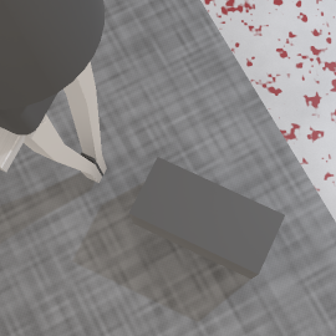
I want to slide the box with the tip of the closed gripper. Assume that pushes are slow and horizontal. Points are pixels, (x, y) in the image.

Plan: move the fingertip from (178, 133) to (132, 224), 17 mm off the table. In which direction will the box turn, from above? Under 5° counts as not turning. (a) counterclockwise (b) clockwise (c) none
a
